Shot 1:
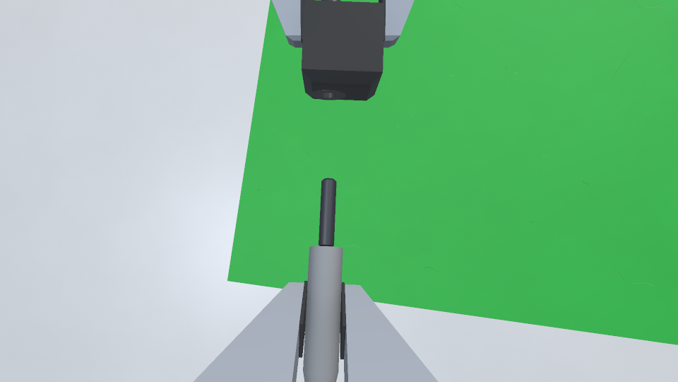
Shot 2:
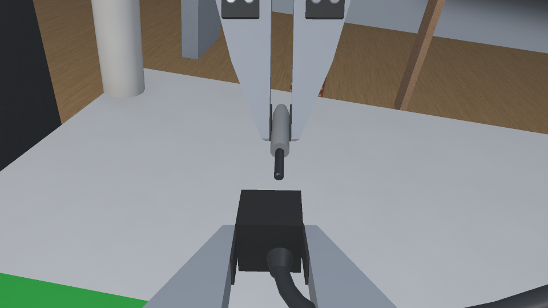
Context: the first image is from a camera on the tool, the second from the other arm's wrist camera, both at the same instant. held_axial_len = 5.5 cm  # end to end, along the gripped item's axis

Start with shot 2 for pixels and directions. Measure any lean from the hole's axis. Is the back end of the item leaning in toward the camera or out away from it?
toward
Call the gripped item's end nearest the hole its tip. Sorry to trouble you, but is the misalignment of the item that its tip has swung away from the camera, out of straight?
Yes
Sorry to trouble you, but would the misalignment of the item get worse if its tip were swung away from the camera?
Yes
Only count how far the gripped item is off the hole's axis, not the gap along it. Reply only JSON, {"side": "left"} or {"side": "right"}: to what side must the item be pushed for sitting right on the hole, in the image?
{"side": "right"}
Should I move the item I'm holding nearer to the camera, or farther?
I should move it farther.
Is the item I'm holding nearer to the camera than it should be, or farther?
It's nearer than it should be.
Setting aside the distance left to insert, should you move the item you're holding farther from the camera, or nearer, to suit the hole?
Farther
